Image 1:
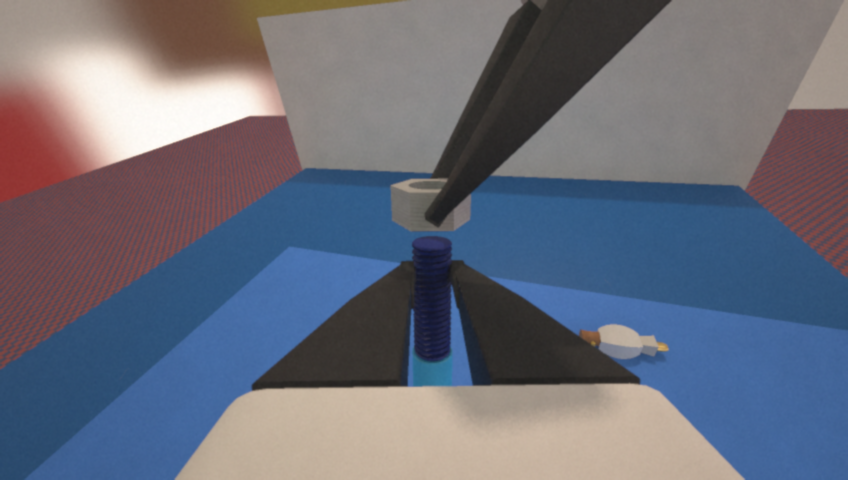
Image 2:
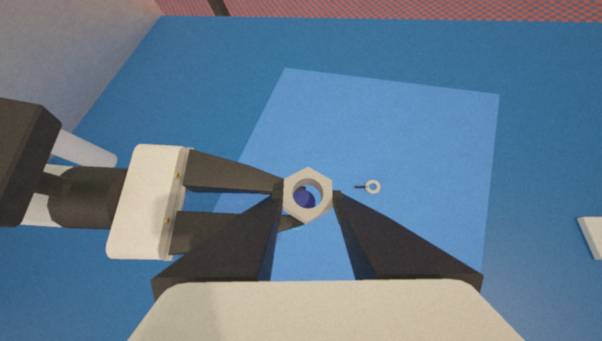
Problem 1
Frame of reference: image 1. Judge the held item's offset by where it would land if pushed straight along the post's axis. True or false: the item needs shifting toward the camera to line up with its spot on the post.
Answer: True

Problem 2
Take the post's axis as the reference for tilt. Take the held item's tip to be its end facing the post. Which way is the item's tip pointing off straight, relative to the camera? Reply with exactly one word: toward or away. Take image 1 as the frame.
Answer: away

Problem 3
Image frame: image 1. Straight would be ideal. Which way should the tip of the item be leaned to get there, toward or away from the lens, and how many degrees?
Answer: Toward the lens, 2°
